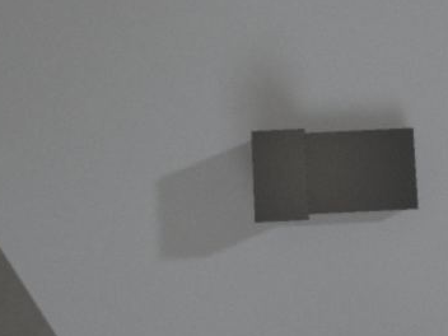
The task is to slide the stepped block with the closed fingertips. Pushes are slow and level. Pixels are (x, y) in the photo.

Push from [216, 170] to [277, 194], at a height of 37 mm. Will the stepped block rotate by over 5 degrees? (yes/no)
yes
